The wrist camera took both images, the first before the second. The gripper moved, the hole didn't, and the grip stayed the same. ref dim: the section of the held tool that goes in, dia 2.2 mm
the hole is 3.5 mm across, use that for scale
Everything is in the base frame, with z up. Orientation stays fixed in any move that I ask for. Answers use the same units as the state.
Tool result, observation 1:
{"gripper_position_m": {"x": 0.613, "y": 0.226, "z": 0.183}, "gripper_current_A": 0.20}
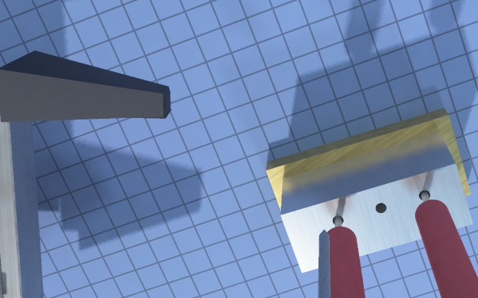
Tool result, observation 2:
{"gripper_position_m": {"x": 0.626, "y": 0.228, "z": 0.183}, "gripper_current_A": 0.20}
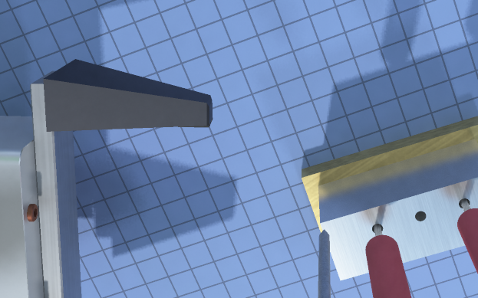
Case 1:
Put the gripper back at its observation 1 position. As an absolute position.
{"x": 0.613, "y": 0.226, "z": 0.183}
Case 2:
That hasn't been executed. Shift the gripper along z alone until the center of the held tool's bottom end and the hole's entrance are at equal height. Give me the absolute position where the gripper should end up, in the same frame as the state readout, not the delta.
{"x": 0.626, "y": 0.228, "z": 0.112}
